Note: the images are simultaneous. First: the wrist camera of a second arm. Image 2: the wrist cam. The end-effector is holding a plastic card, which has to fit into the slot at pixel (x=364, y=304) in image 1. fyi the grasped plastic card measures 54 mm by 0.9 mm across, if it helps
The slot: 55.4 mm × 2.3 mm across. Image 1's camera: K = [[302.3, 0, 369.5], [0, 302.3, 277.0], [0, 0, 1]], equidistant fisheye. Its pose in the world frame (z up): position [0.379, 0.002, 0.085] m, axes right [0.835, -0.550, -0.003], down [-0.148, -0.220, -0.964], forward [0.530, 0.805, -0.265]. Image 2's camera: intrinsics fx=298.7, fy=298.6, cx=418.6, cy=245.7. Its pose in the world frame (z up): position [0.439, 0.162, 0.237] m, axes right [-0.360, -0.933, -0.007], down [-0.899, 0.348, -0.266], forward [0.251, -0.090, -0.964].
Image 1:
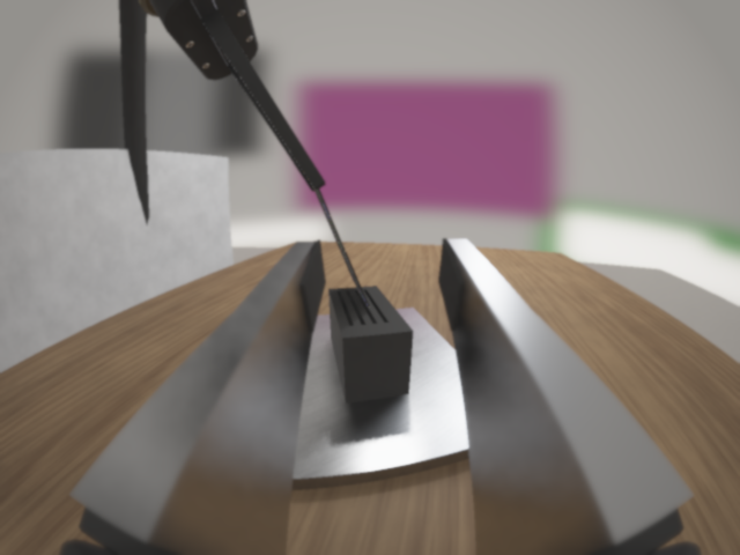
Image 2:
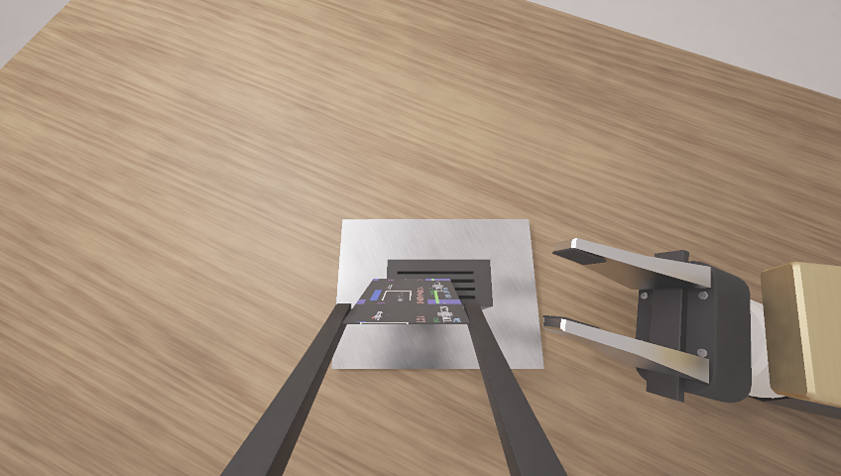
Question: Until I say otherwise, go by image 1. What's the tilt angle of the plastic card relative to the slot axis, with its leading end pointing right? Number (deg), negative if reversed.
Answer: +21

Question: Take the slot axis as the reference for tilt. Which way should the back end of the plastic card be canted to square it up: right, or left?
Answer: It should be canted right.

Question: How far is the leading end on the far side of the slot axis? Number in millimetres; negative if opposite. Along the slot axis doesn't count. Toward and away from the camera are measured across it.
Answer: +17.0

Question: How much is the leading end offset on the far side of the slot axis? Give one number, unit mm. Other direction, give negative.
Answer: +17.0

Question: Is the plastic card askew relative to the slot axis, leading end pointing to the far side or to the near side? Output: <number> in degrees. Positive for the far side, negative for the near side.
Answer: +5

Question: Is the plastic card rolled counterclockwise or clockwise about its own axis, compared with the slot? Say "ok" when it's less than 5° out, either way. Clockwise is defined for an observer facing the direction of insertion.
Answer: ok
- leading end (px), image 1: (360, 292)
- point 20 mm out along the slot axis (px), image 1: (364, 270)
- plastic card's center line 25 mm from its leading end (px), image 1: (344, 256)
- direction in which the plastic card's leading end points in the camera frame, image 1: [0.36, 0.87, 0.33]
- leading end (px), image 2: (411, 279)
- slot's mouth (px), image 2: (435, 280)
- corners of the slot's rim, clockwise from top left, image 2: (396, 279), (474, 279), (474, 282), (396, 282)
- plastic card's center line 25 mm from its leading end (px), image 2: (410, 287)
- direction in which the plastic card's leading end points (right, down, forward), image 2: [0.00, -0.11, 0.99]
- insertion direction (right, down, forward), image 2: [0.01, 0.27, 0.96]
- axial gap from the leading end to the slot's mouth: 1.9 mm
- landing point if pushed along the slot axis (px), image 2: (411, 279)
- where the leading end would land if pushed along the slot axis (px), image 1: (360, 295)

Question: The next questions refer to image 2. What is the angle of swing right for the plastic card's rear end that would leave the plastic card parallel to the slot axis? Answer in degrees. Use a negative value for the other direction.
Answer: 0

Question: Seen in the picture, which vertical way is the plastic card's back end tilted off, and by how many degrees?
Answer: Down, 22°
